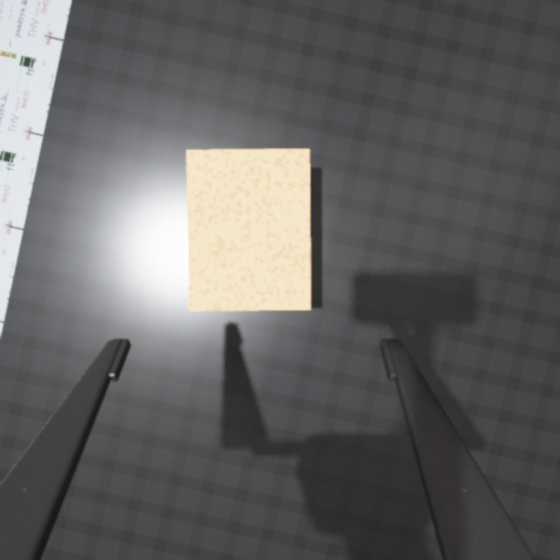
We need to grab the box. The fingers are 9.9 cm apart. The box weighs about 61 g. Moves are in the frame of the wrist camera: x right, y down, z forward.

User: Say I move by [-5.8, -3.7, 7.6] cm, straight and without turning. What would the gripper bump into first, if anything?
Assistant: The box

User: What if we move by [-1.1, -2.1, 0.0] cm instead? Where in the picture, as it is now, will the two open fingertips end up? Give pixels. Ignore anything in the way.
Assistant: [102, 287] and [351, 287]

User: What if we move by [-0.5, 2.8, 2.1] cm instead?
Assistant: [138, 395] and [356, 396]

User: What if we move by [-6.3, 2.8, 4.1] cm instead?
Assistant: [40, 382] and [235, 382]

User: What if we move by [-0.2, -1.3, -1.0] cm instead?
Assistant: [114, 310] and [383, 310]
